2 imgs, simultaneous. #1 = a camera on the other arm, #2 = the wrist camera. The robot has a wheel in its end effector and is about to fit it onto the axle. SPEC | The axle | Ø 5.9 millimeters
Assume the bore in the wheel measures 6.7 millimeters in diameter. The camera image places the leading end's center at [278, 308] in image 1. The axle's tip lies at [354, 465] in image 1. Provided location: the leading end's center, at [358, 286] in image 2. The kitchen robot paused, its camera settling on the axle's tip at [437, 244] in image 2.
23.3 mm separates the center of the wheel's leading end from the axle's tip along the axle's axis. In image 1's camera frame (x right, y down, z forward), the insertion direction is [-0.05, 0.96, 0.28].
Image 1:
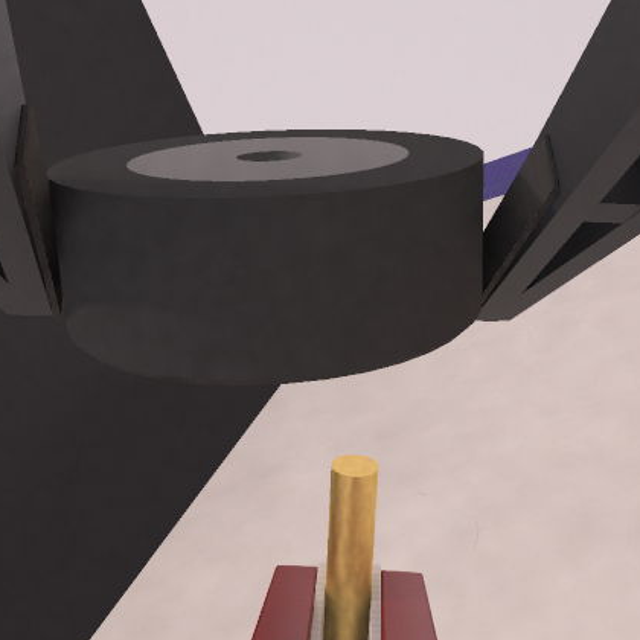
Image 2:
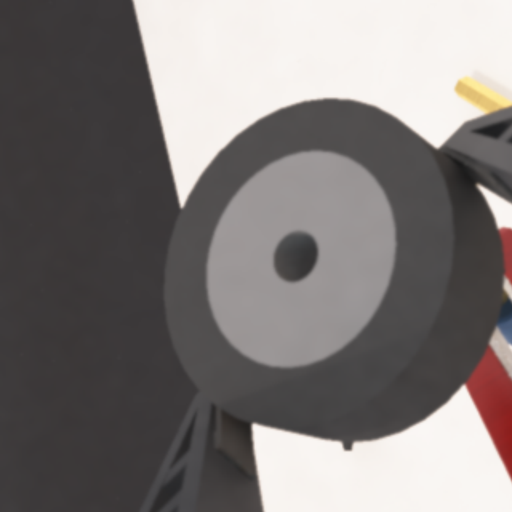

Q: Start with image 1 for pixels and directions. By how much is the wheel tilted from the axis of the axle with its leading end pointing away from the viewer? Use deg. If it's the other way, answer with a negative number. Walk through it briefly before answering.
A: If it were straight, the wheel would be seen about 72° from end-on
It's seen about 72° from end-on
Its tail end leans 72 - 72 = 0°
Answer: 0
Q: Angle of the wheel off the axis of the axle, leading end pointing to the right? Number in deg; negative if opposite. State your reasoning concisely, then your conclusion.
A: Leading end at [278, 308]
10 mm back along its center line: [272, 215]
If it were straight, that would be at [280, 214]
The difference has a component of 7.8 px to the left
At about 9.83 px/mm, that's 7.8 / 9.83 = 0.8 mm
Its tail end leans asin(0.8 / 10) = 5° that way, so its leading end points to the right
Answer: 5
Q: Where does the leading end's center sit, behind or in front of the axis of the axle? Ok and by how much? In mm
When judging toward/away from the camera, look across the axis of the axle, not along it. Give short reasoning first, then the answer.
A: Image 1: leading end at [278, 308], axle at [354, 465]
Image 2: leading end at [358, 286], axle at [437, 244]
Let g be the gap along the axis, d the offset away from image 1's camera, and s the offset to the right in image 1
s ≈ -9.4 mm
In image 1 it looks 15.8 mm out along the axis: 0.89 g + 0.46 d + 0.02 s = 15.8
In image 2 it looks 4.3 mm out along the axis: 0.49 g + 0.85 d - 0.18 s = 4.3
Solving: g = 23.3 mm, d = -10.4 mm
Answer: in front, 10.4 mm
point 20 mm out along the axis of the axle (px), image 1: [363, 311]
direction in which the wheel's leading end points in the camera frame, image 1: [0.03, 0.96, 0.29]
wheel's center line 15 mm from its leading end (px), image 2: [299, 258]
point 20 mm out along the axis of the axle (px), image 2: [385, 199]
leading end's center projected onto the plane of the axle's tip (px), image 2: [423, 329]
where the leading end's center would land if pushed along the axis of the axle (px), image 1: [273, 505]
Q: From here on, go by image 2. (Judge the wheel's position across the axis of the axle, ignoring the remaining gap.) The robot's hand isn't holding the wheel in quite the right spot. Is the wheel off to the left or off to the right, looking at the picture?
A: It's off to the left.
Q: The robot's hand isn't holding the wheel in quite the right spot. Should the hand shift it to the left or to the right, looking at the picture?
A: It should shift it to the right.
